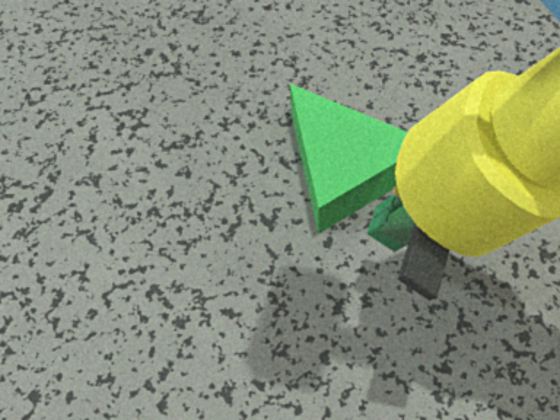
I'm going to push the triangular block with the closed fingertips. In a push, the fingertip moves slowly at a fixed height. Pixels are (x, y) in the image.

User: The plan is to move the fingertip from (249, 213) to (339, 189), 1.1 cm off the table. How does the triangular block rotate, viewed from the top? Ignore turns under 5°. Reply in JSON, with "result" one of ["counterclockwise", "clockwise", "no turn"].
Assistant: {"result": "counterclockwise"}
